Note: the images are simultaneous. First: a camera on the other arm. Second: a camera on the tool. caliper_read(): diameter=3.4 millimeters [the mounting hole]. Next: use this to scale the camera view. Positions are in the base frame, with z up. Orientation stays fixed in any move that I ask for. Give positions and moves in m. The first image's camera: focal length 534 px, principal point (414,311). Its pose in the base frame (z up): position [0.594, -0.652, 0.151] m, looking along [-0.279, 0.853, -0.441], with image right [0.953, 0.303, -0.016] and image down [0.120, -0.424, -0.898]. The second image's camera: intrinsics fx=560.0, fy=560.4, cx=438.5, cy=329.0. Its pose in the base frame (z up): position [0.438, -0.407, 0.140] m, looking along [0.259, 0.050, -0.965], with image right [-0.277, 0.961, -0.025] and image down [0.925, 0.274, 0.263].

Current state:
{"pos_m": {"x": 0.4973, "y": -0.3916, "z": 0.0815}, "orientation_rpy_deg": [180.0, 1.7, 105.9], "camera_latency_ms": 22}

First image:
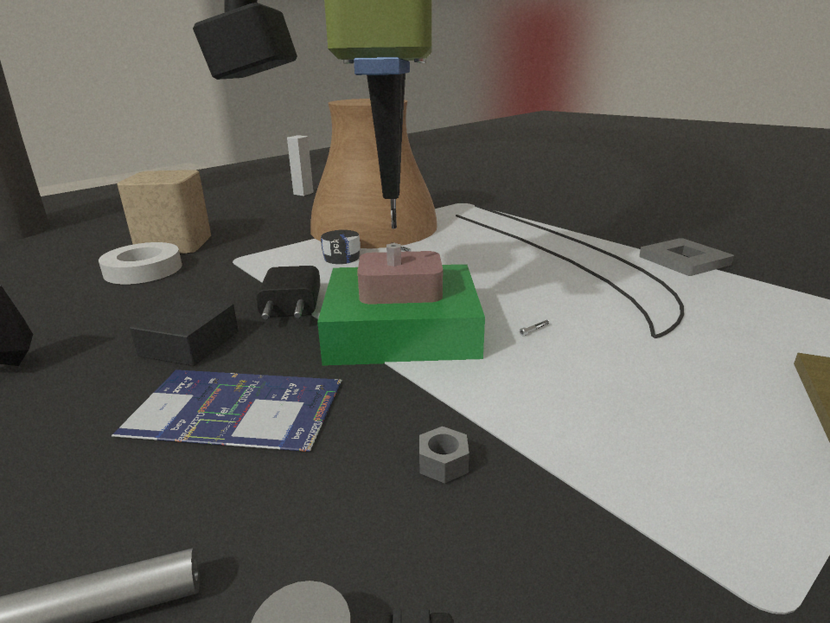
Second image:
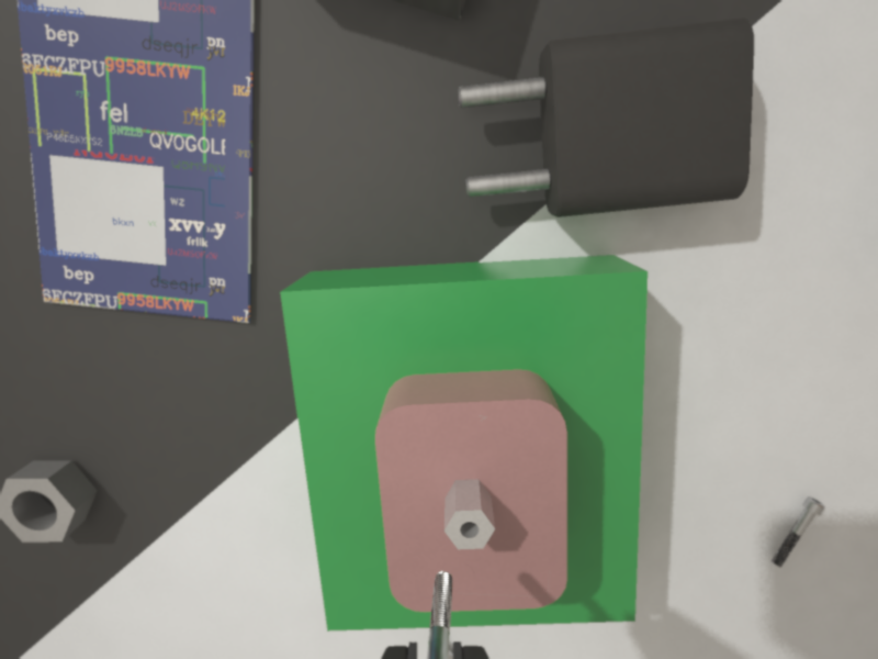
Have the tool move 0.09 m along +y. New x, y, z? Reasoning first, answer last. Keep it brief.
Now at {"x": 0.4973, "y": -0.3916, "z": 0.0815}
Move by {"x": 0.0000, "y": 0.0900, "z": 0.0000}
x: 0.4973 + 0.0000 = 0.4973
y: -0.3916 + 0.0900 = -0.3016
z: 0.0815 + 0.0000 = 0.0815
So: {"x": 0.4973, "y": -0.3016, "z": 0.0815}
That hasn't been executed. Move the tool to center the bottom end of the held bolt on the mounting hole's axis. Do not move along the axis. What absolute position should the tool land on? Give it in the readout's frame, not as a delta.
{"x": 0.4952, "y": -0.3876, "z": 0.0815}
